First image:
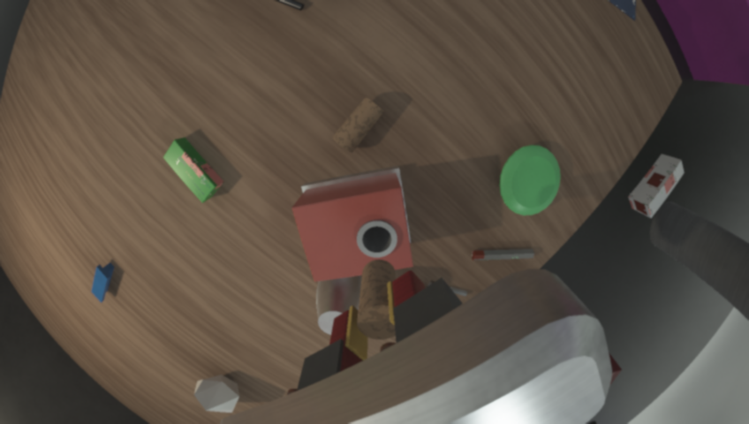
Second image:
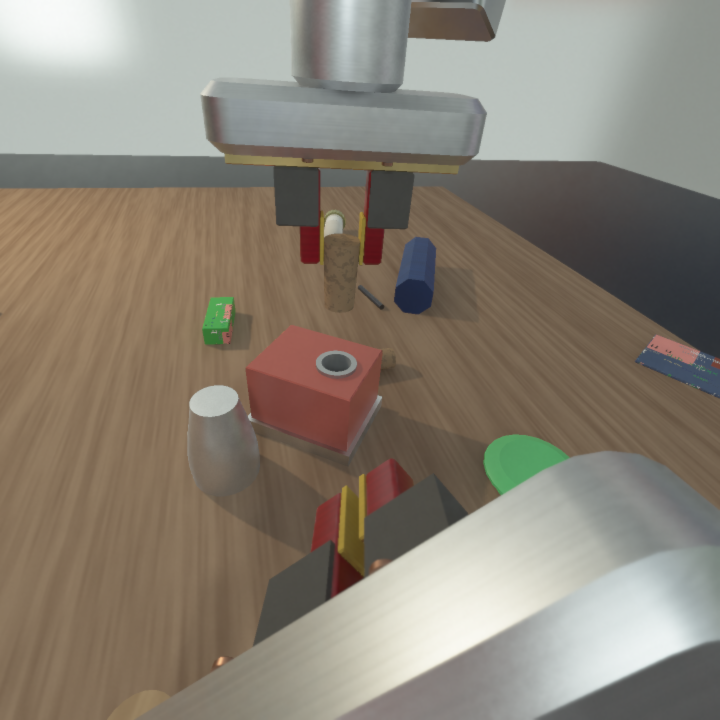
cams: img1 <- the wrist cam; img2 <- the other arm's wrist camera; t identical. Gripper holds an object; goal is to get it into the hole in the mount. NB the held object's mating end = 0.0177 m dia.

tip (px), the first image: (378, 273)
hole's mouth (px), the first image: (376, 239)
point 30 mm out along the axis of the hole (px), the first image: (377, 263)
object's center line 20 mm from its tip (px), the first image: (379, 297)
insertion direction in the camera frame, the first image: [-0.01, -0.34, 0.94]
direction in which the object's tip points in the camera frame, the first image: [-0.01, -0.34, 0.94]
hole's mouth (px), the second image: (336, 362)
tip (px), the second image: (339, 305)
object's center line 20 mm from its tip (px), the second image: (340, 272)
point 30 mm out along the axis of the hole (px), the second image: (338, 321)
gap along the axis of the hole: 40.5 mm
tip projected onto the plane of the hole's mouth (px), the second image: (336, 362)
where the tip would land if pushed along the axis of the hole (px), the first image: (377, 239)
